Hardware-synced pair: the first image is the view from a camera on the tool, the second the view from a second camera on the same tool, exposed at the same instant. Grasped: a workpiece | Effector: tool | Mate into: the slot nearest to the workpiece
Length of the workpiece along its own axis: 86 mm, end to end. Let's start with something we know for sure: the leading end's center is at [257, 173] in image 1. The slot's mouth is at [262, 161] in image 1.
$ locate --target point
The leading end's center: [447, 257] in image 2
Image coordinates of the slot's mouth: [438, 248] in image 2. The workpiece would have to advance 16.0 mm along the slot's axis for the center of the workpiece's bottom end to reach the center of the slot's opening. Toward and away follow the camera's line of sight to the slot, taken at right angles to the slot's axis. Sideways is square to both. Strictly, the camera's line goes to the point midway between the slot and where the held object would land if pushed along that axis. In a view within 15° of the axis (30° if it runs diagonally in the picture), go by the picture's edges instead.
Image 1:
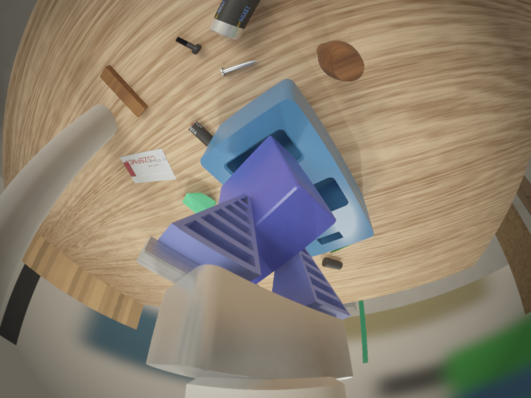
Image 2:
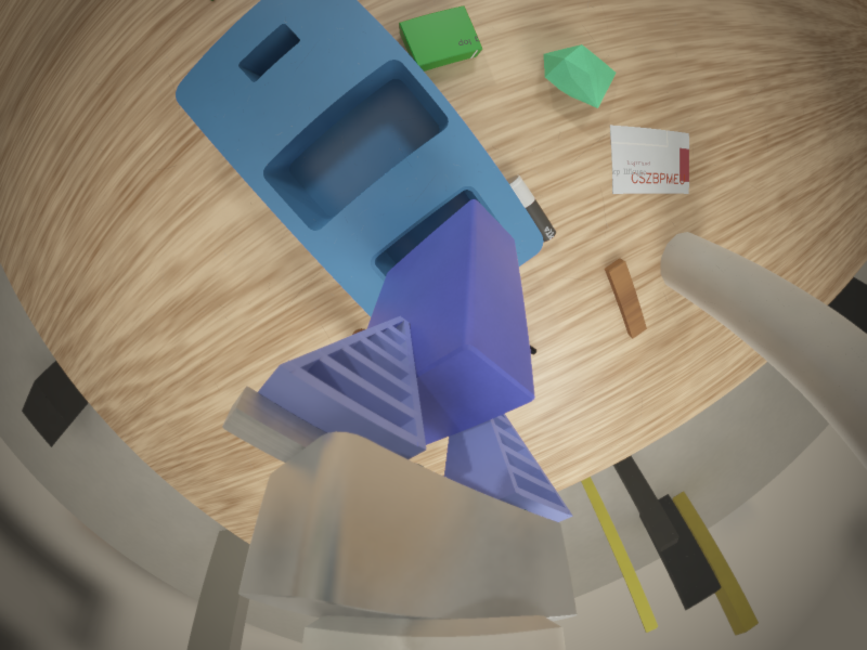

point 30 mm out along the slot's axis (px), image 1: [259, 184]
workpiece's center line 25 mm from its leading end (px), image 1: [259, 187]
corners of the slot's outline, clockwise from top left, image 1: [224, 166], [282, 129], [303, 158], [247, 187]
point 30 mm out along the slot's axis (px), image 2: [444, 265]
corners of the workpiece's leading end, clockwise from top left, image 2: [387, 273], [473, 199], [513, 240], [426, 304]
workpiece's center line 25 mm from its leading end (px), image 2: [443, 288]
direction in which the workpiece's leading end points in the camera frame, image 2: [0.11, -0.68, 0.73]
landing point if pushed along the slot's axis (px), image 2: [444, 248]
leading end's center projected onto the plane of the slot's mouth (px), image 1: [259, 161]
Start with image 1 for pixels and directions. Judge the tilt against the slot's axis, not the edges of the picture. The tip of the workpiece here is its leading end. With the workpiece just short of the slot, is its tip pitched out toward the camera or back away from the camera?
Back away from the camera
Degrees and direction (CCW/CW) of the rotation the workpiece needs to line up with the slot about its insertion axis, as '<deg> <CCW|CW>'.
9 CW
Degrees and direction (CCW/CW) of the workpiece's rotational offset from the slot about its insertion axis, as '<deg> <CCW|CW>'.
9 CCW
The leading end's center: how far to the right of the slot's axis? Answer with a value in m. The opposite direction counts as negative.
-0.003
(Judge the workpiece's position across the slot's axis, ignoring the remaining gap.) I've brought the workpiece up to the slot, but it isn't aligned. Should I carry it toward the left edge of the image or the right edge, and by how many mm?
The right edge, 3 mm
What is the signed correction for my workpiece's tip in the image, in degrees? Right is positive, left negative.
8°
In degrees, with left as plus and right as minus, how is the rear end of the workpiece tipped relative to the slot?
-8°
